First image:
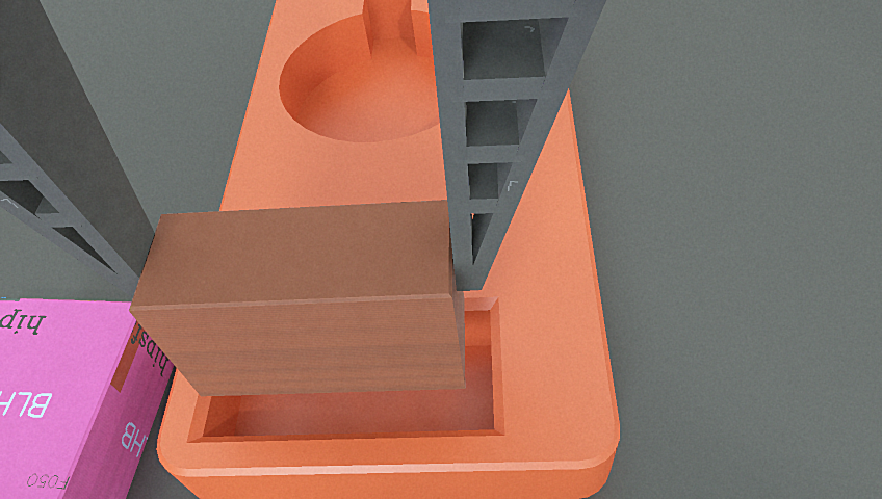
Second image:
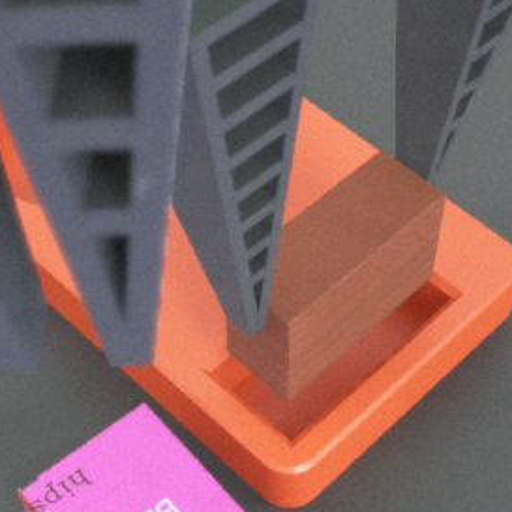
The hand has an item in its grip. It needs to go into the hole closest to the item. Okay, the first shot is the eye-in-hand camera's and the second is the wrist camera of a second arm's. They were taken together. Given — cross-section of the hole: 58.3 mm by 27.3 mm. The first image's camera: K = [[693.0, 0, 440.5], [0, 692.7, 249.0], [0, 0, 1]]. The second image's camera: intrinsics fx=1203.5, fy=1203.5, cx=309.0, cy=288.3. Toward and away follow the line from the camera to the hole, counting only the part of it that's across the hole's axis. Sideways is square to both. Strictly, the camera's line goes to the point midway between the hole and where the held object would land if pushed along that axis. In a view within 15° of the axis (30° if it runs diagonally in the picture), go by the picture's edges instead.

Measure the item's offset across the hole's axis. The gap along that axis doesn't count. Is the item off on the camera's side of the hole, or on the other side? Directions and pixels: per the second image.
the camera's side
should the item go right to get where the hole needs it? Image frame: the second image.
yes
